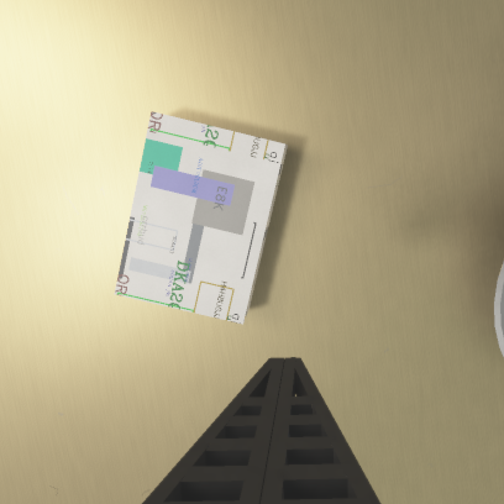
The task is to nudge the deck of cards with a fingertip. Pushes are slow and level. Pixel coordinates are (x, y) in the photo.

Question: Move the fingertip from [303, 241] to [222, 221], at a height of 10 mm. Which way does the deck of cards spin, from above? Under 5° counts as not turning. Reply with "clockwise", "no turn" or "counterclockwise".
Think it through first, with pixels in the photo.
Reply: In the photo, it goes mostly left.
The center of mass is at [203, 217].
The push's line passes through the center of mass.
Pushing left, through the center of mass, slides it with almost no turn.
Answer: no turn
